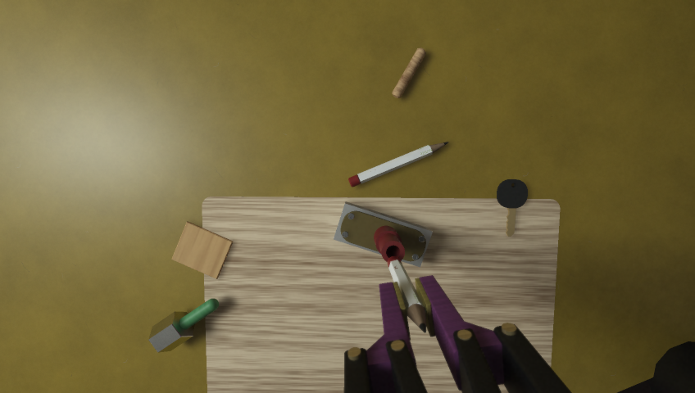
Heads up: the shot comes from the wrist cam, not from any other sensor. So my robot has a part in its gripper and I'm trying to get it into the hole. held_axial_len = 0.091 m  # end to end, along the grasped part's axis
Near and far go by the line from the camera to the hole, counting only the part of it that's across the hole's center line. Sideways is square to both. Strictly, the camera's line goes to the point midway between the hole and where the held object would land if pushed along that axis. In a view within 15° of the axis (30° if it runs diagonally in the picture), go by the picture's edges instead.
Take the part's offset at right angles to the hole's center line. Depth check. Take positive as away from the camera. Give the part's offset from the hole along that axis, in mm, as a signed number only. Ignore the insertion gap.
+5.6

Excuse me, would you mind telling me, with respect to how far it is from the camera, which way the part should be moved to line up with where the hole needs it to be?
Nearer the camera
